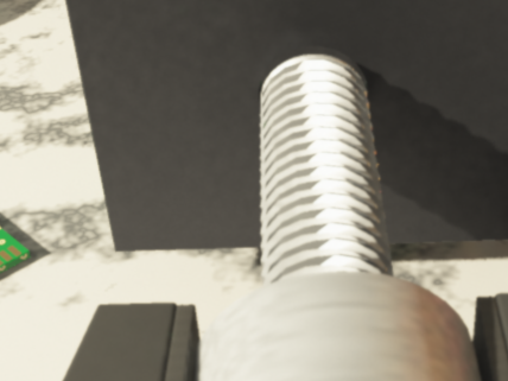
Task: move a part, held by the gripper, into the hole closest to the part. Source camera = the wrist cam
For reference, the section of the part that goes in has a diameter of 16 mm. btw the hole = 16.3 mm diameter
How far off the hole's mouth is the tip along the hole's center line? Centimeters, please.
0.11 cm
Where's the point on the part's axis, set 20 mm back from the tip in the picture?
[320, 186]
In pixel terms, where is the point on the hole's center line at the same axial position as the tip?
[313, 98]
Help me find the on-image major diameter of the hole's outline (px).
109
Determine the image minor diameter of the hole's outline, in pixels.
95
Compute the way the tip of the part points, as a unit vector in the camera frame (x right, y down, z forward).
[-0.03, -0.67, 0.74]
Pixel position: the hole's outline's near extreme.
[312, 46]
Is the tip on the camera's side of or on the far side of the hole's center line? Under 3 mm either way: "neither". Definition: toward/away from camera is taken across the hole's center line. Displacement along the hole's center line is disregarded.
neither
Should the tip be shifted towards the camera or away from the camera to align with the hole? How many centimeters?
0.05 cm away
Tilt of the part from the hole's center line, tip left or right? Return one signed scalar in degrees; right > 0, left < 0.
-2
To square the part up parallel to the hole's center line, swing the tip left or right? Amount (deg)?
2 degrees right
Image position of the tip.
[313, 96]
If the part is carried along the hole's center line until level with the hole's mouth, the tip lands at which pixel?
[313, 92]
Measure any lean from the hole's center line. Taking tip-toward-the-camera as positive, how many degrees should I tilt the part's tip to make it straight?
-7 degrees
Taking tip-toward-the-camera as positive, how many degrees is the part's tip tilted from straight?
7 degrees
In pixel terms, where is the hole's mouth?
[313, 95]
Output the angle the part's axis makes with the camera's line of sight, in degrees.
37
